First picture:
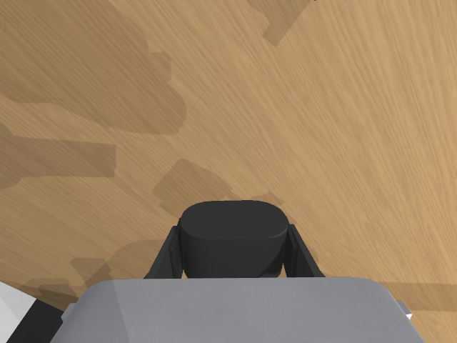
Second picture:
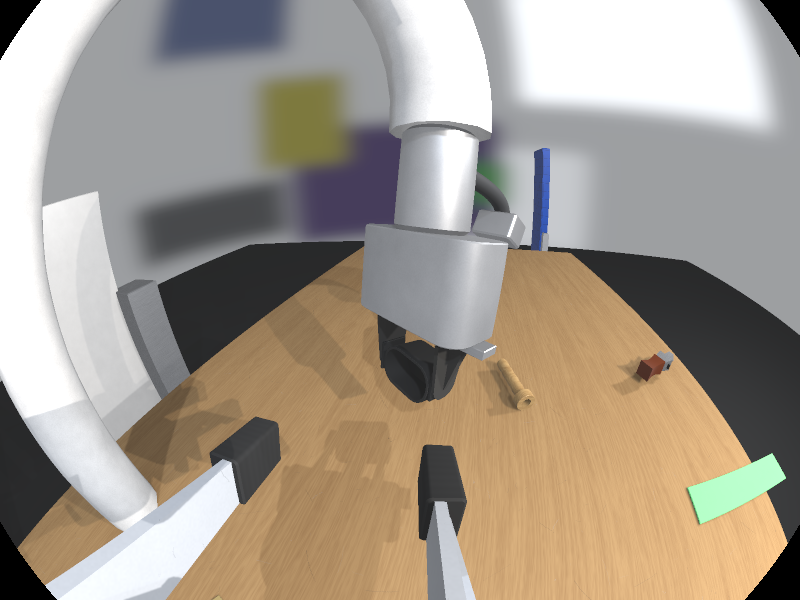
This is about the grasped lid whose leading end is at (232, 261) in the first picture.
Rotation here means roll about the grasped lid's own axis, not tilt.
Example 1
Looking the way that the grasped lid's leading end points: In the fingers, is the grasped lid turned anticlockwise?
yes

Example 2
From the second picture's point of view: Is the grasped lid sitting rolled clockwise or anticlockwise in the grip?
clockwise

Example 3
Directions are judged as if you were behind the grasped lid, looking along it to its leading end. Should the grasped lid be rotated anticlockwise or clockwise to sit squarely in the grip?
clockwise

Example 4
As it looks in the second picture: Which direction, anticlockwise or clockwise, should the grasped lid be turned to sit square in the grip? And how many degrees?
anticlockwise, 5 deg
